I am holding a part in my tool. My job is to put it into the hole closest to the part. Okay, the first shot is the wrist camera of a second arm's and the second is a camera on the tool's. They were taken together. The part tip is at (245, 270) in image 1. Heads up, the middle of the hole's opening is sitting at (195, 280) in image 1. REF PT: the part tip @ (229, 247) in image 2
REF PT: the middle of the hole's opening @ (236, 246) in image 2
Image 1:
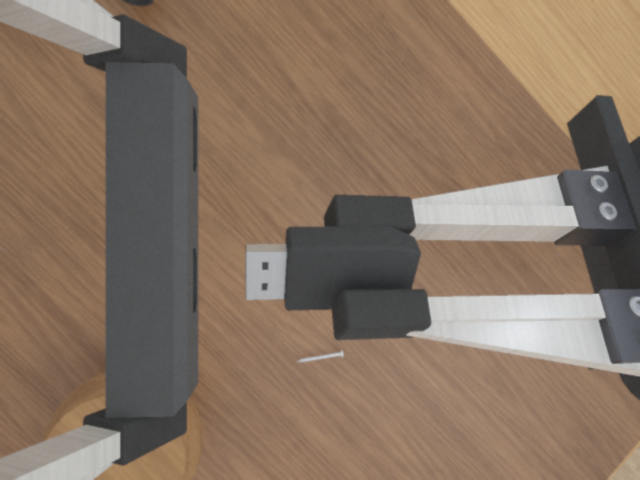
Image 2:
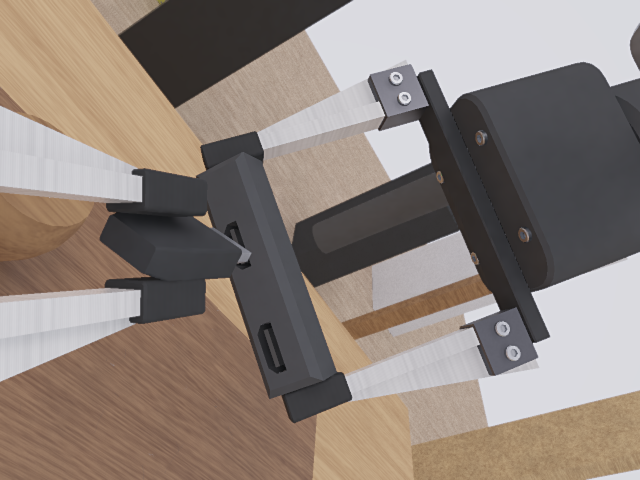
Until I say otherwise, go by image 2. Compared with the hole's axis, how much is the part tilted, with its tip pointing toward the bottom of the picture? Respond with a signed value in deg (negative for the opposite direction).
-3

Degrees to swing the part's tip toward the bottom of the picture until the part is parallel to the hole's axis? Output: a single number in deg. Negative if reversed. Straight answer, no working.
3

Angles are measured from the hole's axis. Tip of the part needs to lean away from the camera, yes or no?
Yes

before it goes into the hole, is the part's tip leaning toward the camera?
yes

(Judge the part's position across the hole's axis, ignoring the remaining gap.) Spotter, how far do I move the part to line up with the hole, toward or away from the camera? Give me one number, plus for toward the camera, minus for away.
-4.2 mm

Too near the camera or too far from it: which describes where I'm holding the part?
Too near the camera.

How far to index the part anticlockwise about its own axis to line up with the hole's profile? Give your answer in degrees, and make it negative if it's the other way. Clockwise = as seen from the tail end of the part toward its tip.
-38

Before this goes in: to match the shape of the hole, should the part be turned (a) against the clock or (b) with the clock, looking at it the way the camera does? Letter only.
b
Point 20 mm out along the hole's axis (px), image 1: (282, 279)
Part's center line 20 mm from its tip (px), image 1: (333, 268)
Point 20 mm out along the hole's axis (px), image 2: (200, 241)
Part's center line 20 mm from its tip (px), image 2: (183, 245)
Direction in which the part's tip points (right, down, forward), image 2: [0.39, 0.03, 0.92]
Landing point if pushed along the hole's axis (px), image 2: (248, 249)
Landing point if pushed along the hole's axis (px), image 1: (192, 270)
